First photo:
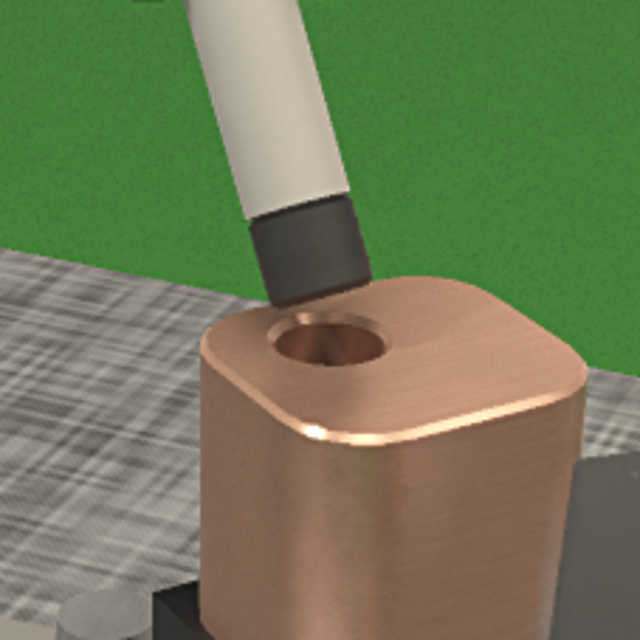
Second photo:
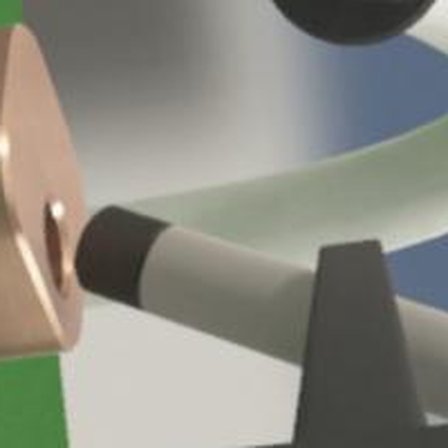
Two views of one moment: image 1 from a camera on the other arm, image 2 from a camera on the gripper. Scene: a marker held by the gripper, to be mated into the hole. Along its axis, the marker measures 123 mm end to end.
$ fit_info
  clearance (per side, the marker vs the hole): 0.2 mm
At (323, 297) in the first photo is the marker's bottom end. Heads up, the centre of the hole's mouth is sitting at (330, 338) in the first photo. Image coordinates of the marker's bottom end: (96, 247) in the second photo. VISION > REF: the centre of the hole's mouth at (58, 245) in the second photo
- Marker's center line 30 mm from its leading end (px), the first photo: (260, 74)
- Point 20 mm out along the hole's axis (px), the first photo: (334, 197)
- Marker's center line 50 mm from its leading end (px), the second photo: (390, 347)
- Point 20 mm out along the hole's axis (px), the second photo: (185, 228)
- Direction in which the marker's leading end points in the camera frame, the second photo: [-0.88, -0.29, 0.37]
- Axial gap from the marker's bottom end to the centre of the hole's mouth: 6 mm
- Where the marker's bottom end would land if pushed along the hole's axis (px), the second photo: (59, 251)
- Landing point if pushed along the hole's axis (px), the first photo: (322, 338)
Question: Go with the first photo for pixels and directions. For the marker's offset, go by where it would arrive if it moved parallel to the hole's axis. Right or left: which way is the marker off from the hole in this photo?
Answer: It's off to the left.
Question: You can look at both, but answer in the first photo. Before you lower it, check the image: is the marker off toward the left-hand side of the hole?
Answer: Yes
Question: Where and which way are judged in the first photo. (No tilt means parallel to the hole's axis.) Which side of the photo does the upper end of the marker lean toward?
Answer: The left.
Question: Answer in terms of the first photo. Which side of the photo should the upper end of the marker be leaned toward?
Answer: The right.
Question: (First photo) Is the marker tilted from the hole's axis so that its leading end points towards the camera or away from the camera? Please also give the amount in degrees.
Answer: Towards, 25 degrees
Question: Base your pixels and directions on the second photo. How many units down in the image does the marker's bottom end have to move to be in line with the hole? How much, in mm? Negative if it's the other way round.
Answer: -1
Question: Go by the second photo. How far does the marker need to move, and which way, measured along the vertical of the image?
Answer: 1 mm toward the top
